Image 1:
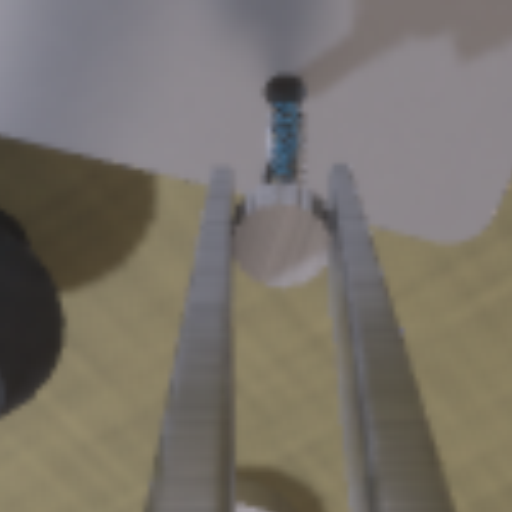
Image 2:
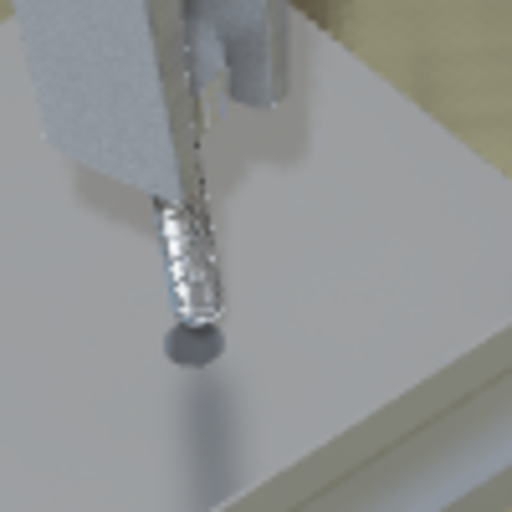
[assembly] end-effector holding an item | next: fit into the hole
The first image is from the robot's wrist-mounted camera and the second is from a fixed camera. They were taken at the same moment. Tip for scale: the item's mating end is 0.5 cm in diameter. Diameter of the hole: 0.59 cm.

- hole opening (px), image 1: (285, 92)
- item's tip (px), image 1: (286, 117)
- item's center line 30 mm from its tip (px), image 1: (281, 235)
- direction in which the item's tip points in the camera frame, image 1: [0.04, -0.55, 0.83]
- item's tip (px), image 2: (197, 306)
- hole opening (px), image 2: (194, 343)
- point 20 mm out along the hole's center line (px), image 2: (176, 190)
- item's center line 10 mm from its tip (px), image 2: (185, 232)
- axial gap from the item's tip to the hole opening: 0.55 cm
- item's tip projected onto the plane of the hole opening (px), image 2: (202, 347)
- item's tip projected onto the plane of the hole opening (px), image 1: (285, 98)

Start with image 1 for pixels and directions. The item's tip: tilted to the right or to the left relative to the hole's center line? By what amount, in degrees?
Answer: right, 3°
